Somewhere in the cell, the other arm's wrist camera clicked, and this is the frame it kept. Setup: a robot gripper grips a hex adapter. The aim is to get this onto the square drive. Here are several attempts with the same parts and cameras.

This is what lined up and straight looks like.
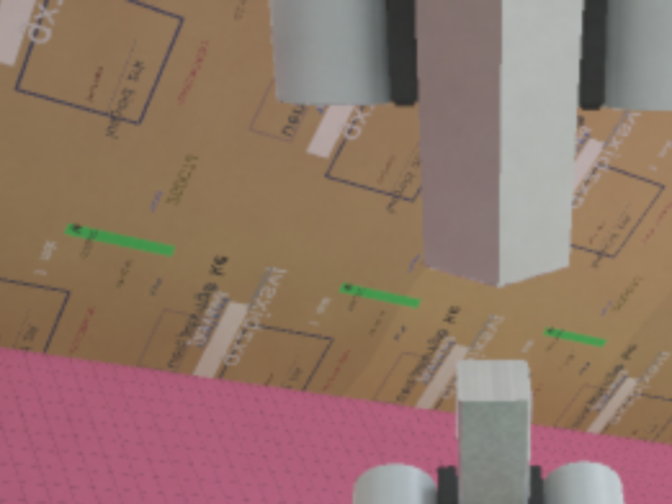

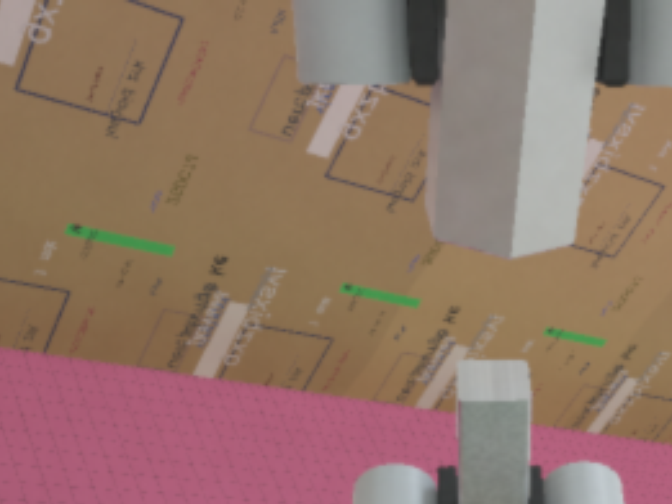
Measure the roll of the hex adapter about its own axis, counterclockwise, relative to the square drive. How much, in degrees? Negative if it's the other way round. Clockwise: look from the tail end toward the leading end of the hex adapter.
6
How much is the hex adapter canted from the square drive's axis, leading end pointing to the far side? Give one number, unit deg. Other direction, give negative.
-4

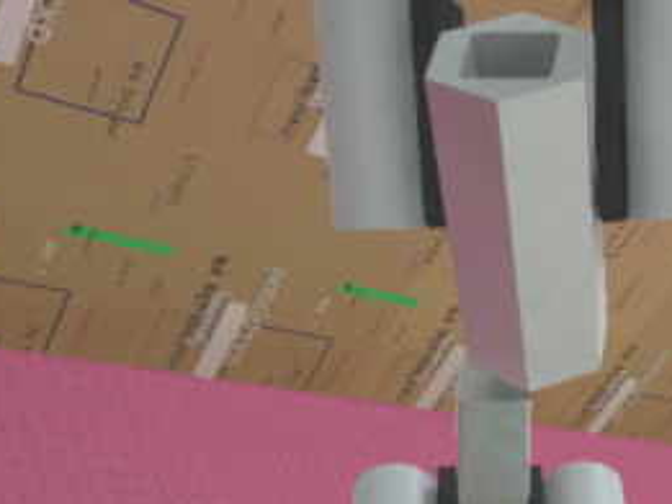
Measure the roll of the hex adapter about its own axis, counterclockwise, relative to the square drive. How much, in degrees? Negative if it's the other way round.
-11
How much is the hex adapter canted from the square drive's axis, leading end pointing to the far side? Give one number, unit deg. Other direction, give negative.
7

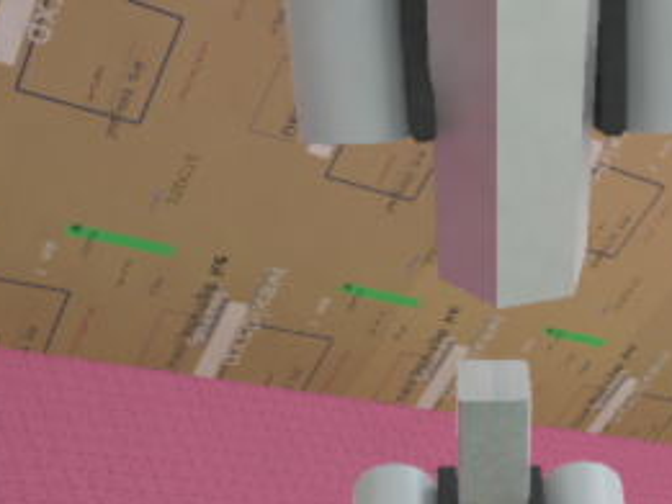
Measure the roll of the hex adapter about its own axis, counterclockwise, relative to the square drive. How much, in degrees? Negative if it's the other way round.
-14
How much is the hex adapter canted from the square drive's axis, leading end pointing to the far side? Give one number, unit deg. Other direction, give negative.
4

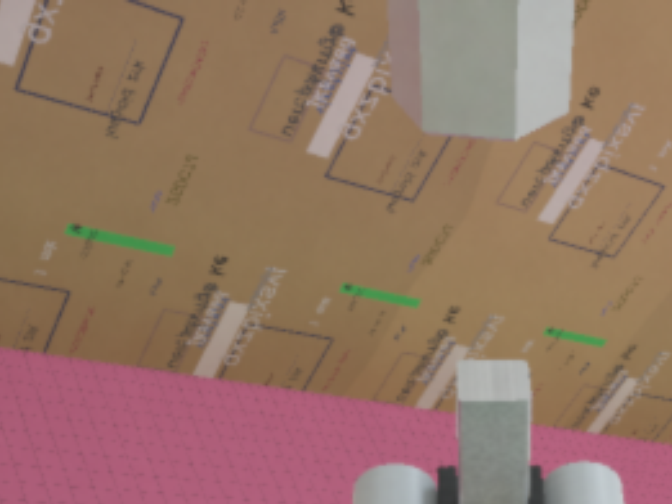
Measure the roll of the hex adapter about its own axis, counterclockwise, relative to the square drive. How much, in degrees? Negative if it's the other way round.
20
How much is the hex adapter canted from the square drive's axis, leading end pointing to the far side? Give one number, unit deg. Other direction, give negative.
0

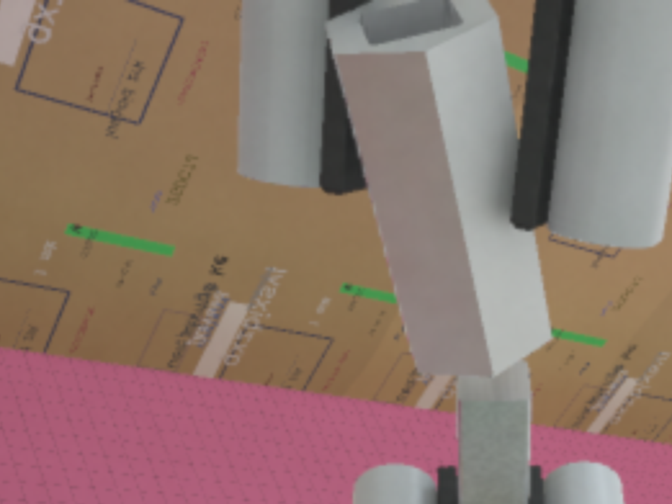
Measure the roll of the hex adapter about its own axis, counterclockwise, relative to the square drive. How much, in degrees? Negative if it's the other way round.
10
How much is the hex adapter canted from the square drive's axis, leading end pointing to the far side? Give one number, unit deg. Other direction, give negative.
1

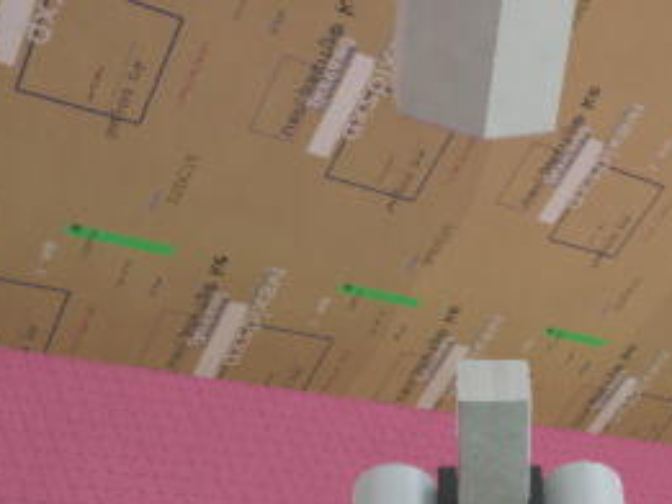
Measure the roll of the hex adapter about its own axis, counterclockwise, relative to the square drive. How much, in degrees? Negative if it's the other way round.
6
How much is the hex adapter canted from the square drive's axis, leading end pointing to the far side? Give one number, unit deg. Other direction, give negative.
-5
